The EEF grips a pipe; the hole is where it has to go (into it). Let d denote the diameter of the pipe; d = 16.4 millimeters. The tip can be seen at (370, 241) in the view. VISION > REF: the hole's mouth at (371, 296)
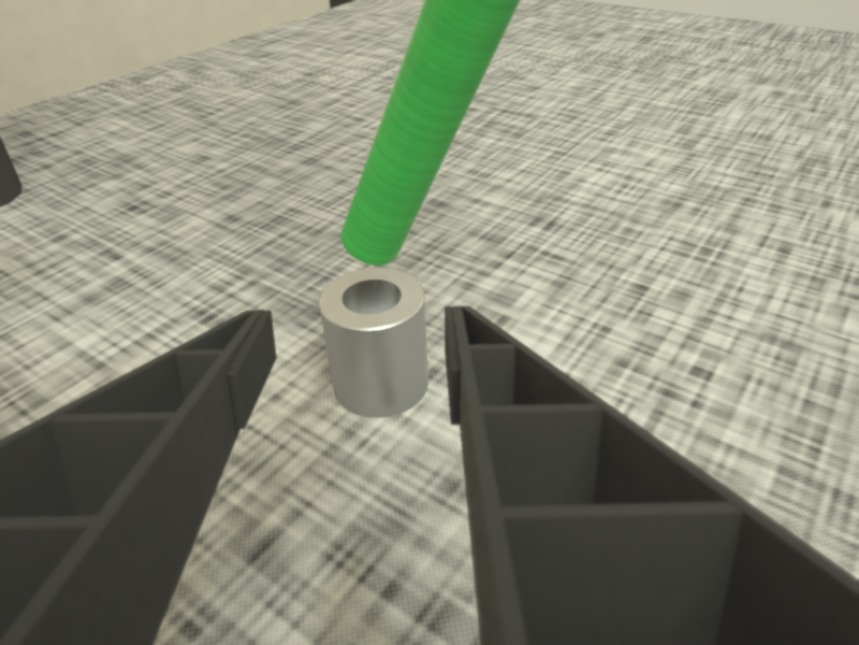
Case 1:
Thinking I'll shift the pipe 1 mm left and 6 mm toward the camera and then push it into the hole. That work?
Not yet. That move goes the wrong way. Swing the pipe's upper end 20° left and 19° away from the camera, pivoting on its tip. Shift the pipe 1 mm left and 6 mm away from the camera. Then guide it straight in.
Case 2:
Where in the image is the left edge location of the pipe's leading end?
(340, 237)
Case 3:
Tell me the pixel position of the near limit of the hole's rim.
(373, 314)
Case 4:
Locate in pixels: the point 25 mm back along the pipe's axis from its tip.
(399, 172)
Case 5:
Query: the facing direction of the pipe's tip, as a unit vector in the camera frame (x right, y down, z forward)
[-0.34, 0.55, 0.76]
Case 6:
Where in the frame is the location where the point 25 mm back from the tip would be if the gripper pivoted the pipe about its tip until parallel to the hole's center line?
(361, 152)
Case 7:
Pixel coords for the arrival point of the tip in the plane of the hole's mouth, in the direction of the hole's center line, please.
(377, 307)
